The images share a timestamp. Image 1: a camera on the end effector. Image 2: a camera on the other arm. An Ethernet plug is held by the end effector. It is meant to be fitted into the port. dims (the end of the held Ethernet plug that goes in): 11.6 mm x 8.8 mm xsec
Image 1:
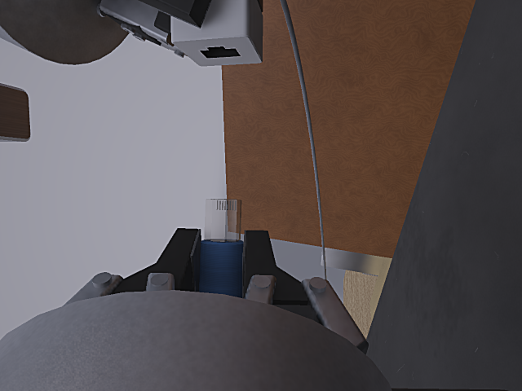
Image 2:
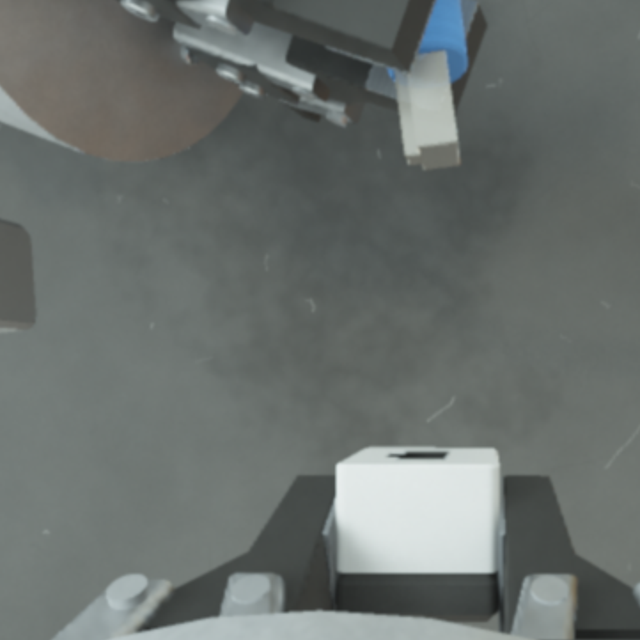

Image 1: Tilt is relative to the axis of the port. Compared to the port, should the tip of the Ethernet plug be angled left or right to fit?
Left.
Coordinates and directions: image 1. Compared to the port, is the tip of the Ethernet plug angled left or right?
Right.
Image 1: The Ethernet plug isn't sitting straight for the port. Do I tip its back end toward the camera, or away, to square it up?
Away
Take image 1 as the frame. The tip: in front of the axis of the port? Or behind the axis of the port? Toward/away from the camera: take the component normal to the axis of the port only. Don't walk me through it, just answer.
Behind
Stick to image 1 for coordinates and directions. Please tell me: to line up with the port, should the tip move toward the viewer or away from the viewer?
Toward
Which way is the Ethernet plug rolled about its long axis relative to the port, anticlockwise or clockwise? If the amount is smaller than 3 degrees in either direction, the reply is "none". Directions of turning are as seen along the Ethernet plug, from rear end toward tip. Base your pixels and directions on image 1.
none
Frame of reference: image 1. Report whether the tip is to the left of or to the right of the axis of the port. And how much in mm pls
0.9 mm right
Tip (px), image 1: (224, 199)
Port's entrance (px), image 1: (220, 53)
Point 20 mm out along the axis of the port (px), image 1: (221, 113)
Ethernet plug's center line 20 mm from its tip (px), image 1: (222, 254)
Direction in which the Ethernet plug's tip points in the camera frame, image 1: [0.03, -1.00, 0.04]
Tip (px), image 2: (439, 157)
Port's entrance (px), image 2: (424, 455)
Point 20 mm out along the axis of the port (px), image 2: (425, 336)
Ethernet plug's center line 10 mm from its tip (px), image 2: (431, 98)
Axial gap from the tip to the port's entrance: 50.2 mm
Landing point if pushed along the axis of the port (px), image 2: (438, 455)
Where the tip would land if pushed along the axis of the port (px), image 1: (223, 55)
